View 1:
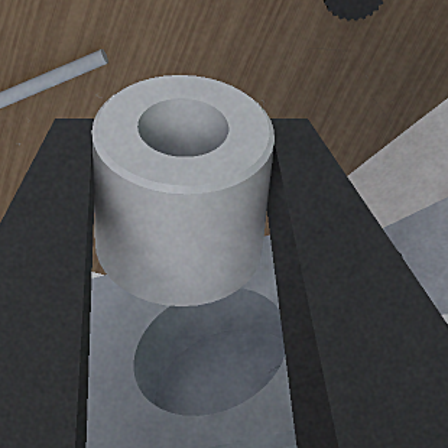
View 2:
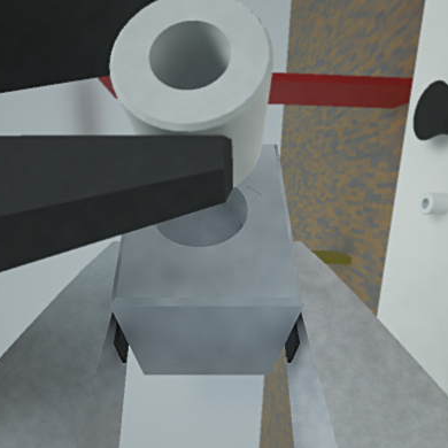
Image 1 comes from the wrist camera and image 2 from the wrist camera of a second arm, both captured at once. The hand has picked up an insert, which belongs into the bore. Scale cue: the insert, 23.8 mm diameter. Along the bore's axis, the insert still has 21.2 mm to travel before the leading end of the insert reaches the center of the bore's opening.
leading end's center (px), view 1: (178, 241)
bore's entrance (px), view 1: (209, 347)
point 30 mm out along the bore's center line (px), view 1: (145, 203)
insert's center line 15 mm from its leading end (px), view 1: (181, 162)
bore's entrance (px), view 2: (199, 208)
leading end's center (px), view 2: (202, 141)
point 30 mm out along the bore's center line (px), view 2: (196, 94)
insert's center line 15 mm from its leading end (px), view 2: (194, 86)
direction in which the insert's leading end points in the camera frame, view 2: [0.07, 0.22, 0.97]
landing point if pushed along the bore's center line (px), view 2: (203, 213)
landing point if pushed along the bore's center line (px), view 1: (221, 340)
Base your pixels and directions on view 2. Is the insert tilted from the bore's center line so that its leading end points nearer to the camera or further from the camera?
further
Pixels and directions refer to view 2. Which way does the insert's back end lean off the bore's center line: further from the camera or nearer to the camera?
nearer
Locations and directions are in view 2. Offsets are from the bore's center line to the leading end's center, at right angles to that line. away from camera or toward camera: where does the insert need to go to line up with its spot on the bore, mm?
away from camera, 1.9 mm
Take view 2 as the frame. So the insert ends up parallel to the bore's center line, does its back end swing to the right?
yes
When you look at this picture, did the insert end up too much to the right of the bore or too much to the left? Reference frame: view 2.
right
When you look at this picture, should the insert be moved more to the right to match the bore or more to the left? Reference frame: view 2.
left
